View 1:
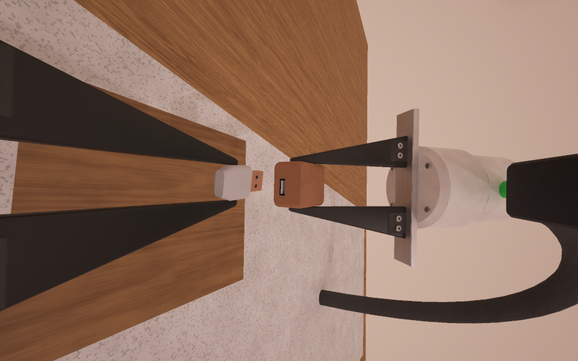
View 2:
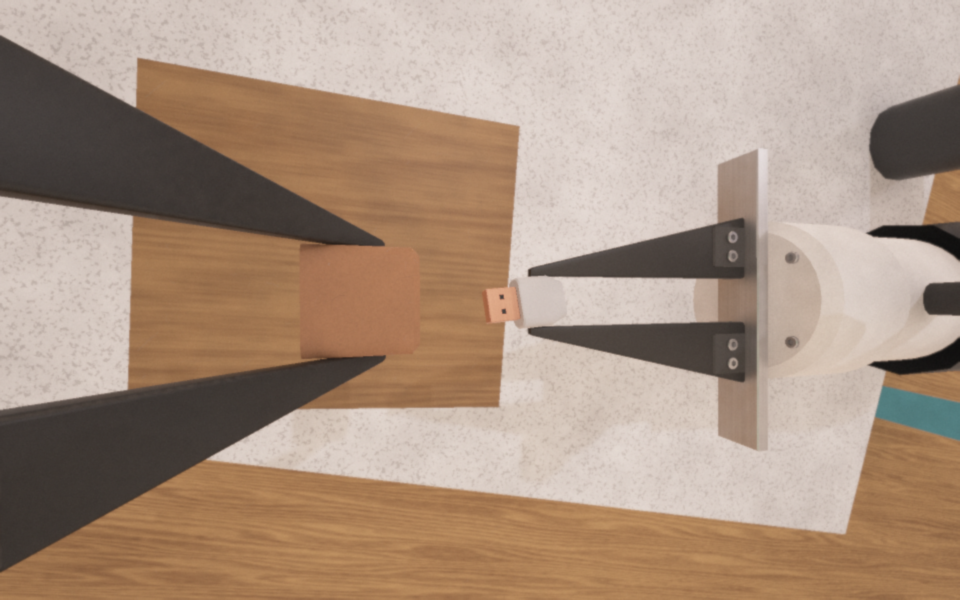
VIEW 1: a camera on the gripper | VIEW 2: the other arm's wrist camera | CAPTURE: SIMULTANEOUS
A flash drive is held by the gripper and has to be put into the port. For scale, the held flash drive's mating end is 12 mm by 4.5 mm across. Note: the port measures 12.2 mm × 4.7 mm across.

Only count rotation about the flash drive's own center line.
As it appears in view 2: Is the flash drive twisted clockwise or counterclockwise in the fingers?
Counterclockwise
